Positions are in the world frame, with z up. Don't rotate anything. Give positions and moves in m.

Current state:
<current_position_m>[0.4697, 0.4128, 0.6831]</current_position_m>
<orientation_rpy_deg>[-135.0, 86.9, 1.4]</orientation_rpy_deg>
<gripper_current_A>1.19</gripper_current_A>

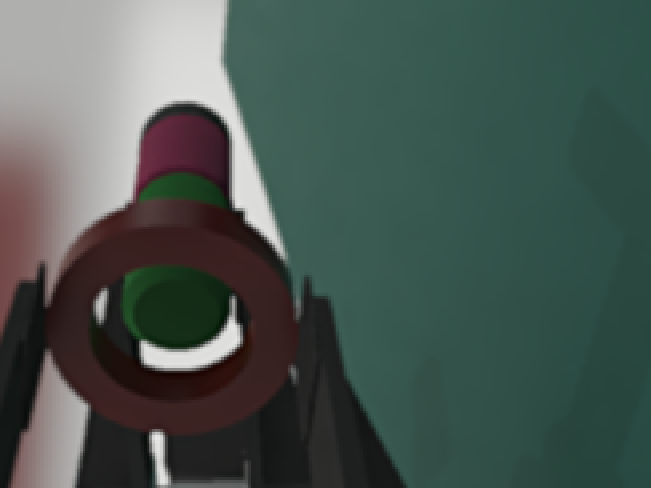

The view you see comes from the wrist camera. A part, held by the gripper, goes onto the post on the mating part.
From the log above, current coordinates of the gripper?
[0.4697, 0.4128, 0.6831]
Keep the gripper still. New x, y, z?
[0.4697, 0.4128, 0.6831]
